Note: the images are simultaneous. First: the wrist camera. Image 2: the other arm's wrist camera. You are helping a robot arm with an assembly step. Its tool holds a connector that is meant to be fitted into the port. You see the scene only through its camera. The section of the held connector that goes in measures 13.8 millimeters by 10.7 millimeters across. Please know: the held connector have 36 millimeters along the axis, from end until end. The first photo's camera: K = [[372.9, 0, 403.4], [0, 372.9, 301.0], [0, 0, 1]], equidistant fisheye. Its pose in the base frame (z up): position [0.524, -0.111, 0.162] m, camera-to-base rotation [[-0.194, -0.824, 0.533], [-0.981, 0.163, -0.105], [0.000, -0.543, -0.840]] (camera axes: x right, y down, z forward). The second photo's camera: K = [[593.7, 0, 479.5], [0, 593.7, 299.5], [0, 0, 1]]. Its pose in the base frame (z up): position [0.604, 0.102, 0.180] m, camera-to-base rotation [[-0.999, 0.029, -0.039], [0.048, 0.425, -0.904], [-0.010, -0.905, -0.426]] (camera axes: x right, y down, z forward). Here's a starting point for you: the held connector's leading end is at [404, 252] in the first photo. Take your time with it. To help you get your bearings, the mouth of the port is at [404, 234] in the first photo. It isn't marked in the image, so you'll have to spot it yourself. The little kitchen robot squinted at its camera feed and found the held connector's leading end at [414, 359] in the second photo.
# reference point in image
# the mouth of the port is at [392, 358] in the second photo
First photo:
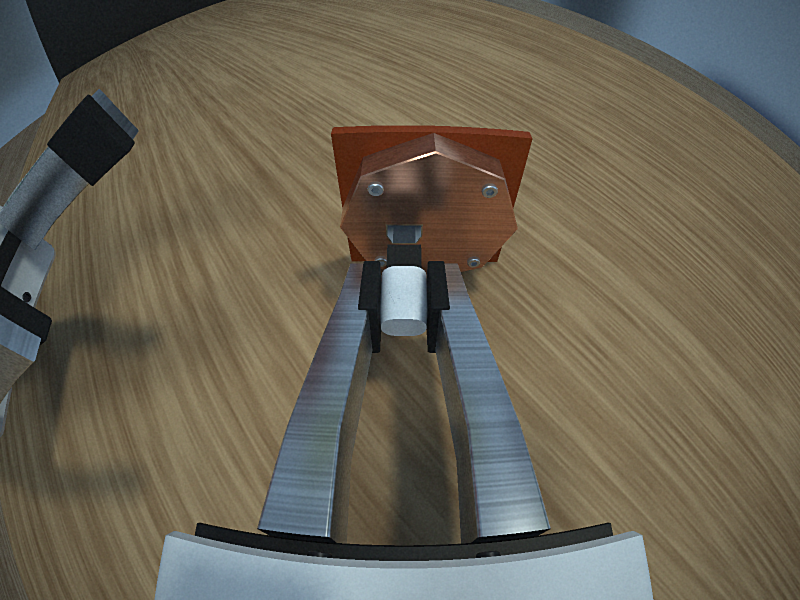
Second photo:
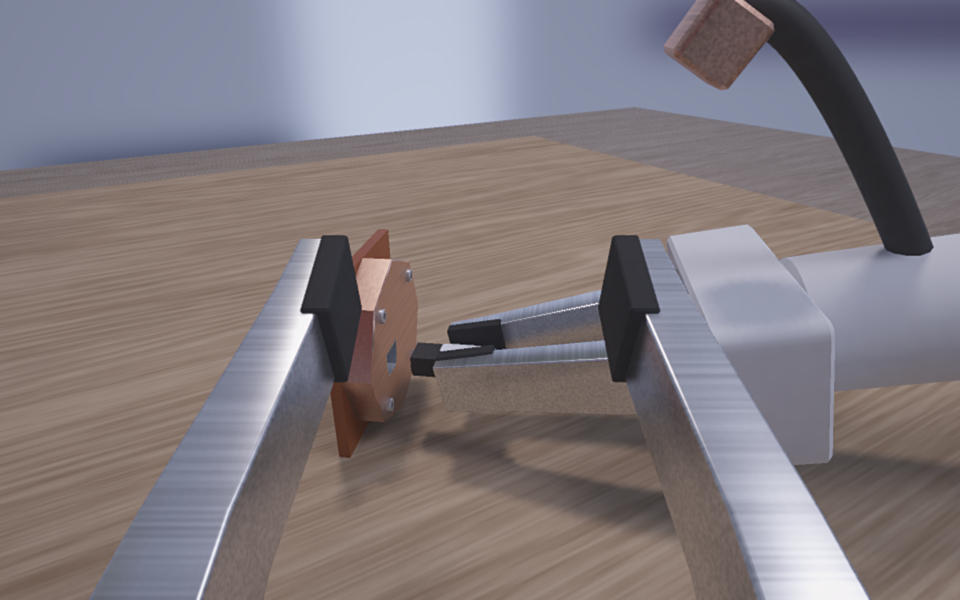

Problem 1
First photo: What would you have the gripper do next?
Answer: It's lined up and straight, so guide it straight in.

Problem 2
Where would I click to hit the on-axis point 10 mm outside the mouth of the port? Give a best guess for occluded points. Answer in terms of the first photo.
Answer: [404, 251]

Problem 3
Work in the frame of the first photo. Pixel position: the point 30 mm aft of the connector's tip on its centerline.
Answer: [403, 313]

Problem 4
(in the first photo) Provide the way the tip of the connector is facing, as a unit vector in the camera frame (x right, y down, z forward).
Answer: [0.01, -0.84, 0.54]

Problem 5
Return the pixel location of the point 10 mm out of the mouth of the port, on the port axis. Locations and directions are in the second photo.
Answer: [413, 359]

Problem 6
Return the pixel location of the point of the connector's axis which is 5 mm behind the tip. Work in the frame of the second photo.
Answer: [425, 360]

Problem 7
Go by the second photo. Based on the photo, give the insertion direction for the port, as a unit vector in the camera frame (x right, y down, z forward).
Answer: [-0.99, -0.05, 0.14]

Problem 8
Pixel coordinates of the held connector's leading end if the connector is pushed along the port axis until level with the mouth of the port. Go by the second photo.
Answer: [392, 358]

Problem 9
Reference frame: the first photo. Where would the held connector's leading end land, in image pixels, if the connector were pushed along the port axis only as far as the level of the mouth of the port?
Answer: [404, 234]
